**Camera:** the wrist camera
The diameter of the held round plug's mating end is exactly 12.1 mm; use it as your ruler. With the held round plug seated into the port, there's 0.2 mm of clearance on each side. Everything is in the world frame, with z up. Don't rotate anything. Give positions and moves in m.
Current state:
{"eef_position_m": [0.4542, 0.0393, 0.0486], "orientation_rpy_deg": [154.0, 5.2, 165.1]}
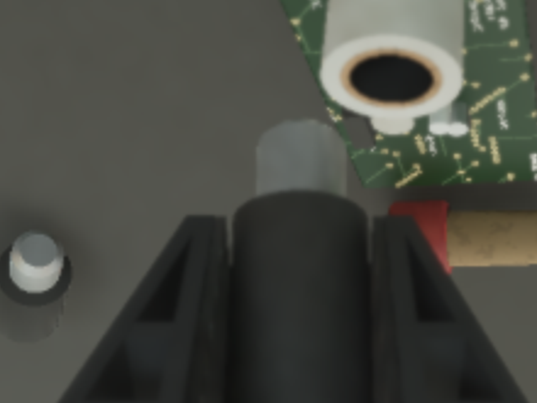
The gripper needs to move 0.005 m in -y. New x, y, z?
[0.4542, 0.0343, 0.0486]

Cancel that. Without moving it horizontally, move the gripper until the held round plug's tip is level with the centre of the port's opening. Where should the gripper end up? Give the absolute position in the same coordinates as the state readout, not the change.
[0.4542, 0.0393, 0.0377]
